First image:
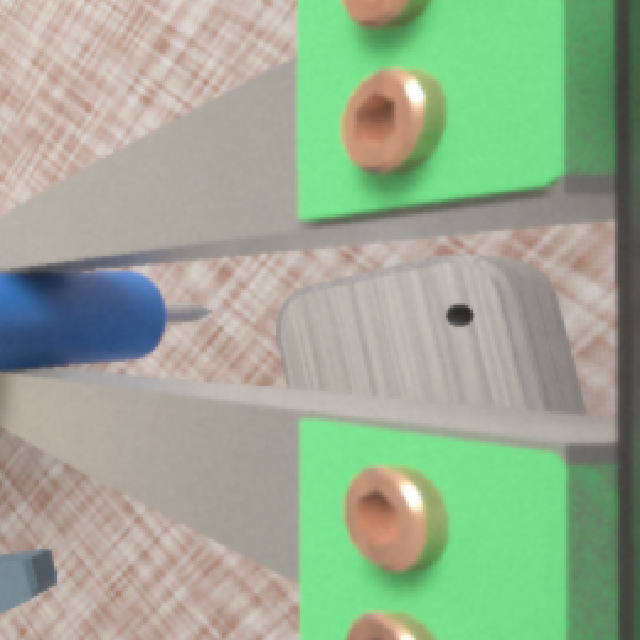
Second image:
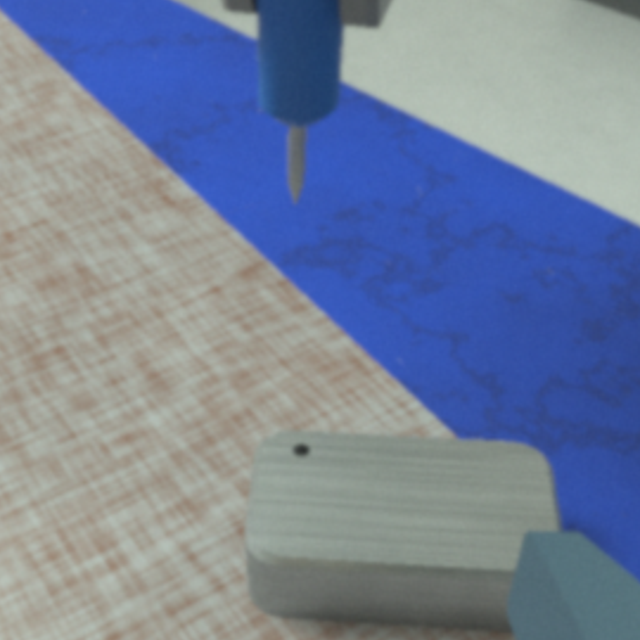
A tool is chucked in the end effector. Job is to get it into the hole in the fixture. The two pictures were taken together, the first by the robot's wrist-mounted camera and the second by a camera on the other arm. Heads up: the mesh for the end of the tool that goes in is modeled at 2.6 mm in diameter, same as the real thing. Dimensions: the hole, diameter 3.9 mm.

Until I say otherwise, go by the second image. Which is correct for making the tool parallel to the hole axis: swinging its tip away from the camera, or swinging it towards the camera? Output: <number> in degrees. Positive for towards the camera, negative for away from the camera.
+5
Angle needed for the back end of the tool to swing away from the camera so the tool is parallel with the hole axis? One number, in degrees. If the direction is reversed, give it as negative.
+5
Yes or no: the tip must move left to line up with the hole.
No
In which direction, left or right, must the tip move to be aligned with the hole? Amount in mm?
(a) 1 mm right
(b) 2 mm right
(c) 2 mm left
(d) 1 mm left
b
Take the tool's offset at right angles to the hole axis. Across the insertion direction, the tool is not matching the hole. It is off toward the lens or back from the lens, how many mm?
Toward the lens, 6 mm.
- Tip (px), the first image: (211, 311)
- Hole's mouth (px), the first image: (459, 315)
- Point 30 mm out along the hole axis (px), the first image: (380, 315)
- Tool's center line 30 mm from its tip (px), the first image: (56, 319)
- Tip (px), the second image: (295, 203)
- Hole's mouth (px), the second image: (301, 450)
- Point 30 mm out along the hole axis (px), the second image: (304, 347)
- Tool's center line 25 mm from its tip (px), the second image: (300, 41)
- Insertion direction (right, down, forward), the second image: [0.00, 0.60, 0.80]
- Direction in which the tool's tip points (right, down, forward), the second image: [-0.01, 0.53, 0.85]
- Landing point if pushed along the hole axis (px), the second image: (291, 471)
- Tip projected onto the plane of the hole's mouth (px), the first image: (414, 312)
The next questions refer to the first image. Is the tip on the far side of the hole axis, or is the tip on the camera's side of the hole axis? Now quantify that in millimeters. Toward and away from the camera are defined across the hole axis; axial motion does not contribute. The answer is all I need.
Far side, 7 mm
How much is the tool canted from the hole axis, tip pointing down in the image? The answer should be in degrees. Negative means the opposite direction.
-2
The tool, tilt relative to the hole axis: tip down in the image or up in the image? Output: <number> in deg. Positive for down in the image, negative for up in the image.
-2
